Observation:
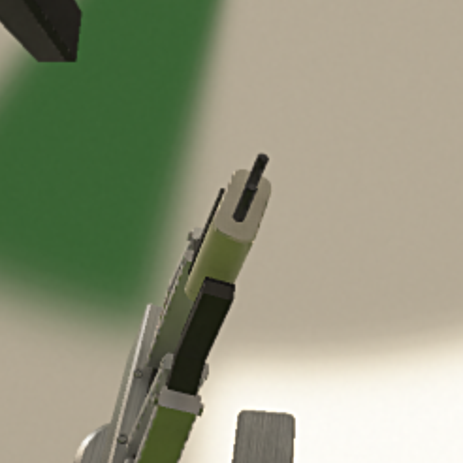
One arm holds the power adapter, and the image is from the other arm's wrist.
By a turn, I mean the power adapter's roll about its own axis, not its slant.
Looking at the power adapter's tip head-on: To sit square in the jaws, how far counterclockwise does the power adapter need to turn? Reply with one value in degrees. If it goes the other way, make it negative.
9

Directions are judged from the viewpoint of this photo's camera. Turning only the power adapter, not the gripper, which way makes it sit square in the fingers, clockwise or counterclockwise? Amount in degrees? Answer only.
counterclockwise, 9°
